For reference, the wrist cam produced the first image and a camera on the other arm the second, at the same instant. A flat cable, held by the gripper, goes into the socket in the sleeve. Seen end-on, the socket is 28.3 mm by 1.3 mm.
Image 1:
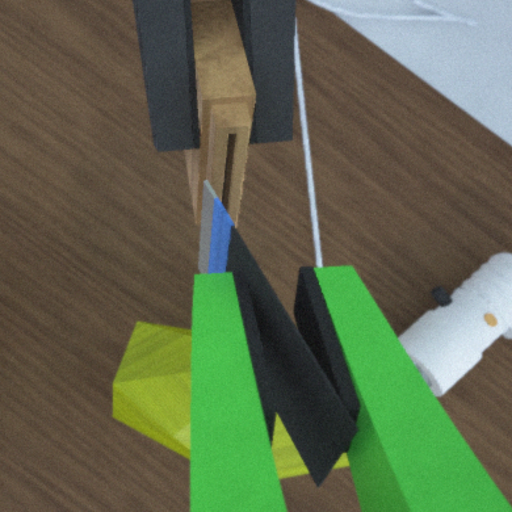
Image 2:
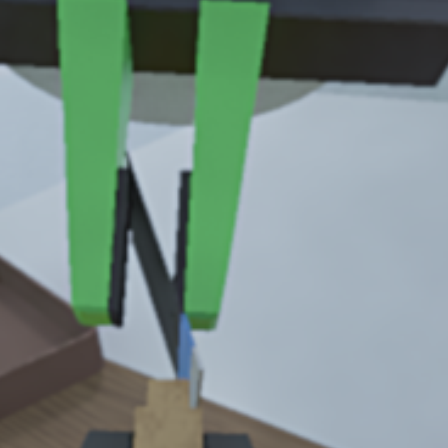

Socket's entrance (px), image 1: [226, 188]
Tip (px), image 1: [202, 227]
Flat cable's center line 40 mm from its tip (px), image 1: [319, 433]
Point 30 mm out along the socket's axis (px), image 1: [257, 341]
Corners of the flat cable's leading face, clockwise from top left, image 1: [203, 182], [207, 181], [201, 265], [198, 266]
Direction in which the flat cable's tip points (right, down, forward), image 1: [-0.35, -0.73, 0.59]
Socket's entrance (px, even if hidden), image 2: [168, 420]
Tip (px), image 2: [197, 404]
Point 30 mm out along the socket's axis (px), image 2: [171, 263]
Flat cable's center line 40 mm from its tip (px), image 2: [135, 218]
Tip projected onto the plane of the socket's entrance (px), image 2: [197, 431]
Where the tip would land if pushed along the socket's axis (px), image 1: [198, 206]
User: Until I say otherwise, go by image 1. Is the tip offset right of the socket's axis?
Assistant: No
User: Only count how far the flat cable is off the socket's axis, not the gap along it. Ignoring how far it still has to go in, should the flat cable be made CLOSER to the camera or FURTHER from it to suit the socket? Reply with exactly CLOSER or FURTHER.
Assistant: CLOSER
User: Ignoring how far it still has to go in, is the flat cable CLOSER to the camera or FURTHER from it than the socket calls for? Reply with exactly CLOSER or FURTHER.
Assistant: FURTHER
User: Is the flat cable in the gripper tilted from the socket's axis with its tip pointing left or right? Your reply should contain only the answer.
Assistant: Left
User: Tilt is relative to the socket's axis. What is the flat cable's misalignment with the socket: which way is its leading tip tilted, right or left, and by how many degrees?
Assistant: Left, 17 degrees
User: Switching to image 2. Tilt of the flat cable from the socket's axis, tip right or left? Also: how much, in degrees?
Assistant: Right, 17 degrees
